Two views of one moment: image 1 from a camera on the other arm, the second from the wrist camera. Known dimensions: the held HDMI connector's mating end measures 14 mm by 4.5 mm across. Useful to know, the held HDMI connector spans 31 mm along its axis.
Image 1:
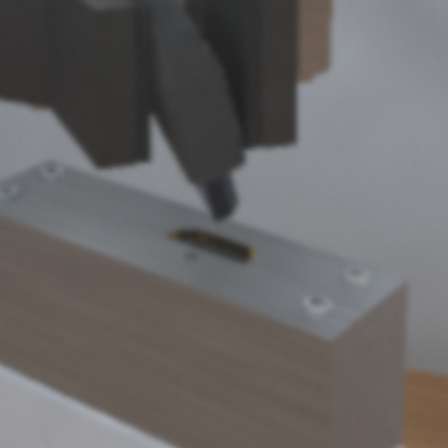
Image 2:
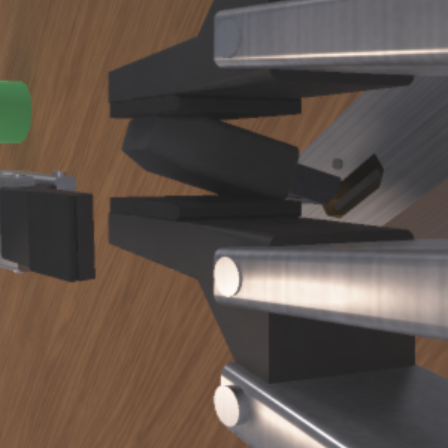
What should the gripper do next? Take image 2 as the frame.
Swing the held HDMI connector's back end 18° down in the image and 10° towards the camera, pivoting on its tip. Roll it 35° counterclockwise, as seen from its back end. Then slide it straight in.
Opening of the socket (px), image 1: (214, 243)
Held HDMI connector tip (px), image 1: (214, 190)
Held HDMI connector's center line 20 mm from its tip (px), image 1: (181, 80)
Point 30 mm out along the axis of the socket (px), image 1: (215, 49)
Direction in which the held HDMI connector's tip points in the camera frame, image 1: [0.20, 0.87, 0.45]
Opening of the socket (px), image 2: (352, 190)
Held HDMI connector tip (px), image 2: (312, 191)
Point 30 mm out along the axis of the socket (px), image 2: (200, 193)
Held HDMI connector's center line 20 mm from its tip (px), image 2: (202, 154)
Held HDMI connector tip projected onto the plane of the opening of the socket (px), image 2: (352, 190)
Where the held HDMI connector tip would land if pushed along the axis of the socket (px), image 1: (214, 243)
